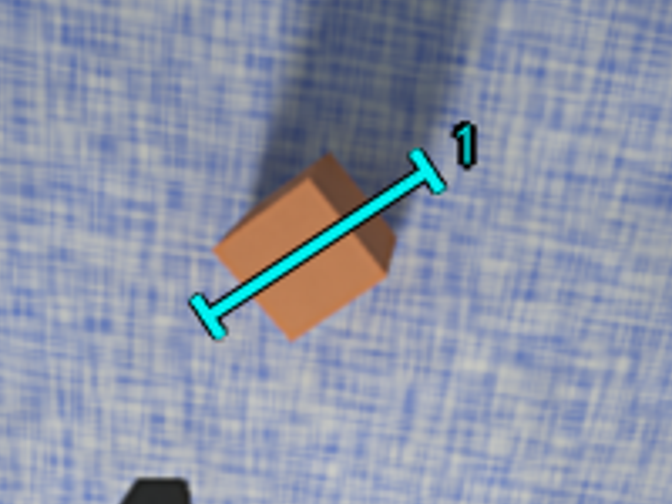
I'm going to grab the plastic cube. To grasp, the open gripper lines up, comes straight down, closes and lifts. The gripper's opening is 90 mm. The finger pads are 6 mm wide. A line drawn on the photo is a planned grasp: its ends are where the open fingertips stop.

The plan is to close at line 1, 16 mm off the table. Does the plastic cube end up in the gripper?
Yes
